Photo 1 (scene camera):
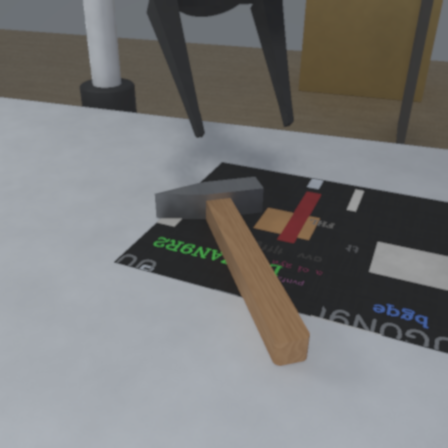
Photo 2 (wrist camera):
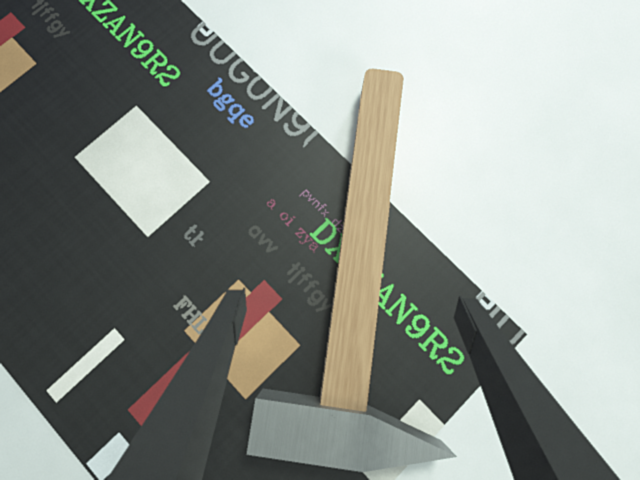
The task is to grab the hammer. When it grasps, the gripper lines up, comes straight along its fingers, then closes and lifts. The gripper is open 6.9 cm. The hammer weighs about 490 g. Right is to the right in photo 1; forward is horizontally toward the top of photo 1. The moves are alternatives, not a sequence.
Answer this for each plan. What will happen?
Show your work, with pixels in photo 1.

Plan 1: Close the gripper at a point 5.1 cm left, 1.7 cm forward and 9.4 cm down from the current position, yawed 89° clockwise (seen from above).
Open fingertips: (174, 205) and (197, 242)
Their height above the table: 1.1 cm
Way in: a finger hits the hammer at (191, 189).
Answer: A finger hits the hammer on the way in.

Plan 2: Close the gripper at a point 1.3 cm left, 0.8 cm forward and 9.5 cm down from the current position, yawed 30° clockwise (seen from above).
Open fingertips: (190, 226) and (266, 233)
Their height above the table: 1.0 cm
Way in: clear.
The fingers overlap it by 1.7 cm from their tips.
Width at the pads: 3.3 cm
Once gripped, the pads press on it about 10° from head-on.
Weight: about 490 g
Center of mass: (221, 205)
That's more twist than the pads can resist.
Answer: It swings in the fingers, since they grip too far from its center of mass.
